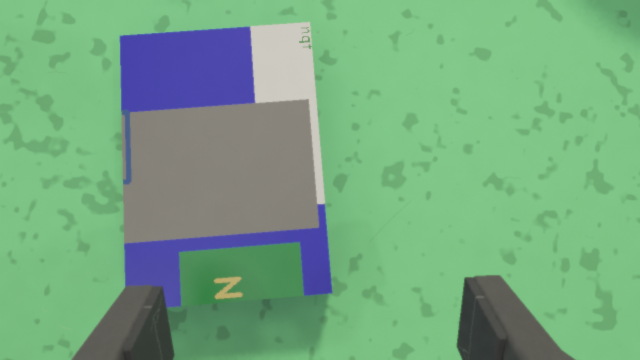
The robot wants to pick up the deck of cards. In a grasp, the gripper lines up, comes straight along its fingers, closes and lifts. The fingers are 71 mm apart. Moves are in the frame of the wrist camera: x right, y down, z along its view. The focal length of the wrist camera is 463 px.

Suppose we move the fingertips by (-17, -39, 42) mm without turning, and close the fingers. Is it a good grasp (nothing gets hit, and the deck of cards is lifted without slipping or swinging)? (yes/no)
no

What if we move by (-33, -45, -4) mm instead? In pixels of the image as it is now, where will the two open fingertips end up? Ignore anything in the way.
(25, 133) and (327, 126)

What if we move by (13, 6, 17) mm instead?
(235, 324) and (487, 316)

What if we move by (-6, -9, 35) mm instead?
(186, 260) and (407, 253)

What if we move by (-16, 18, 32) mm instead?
(151, 346) and (377, 338)

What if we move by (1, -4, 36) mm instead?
(207, 275) and (428, 269)

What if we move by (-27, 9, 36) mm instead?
(123, 314) and (344, 308)
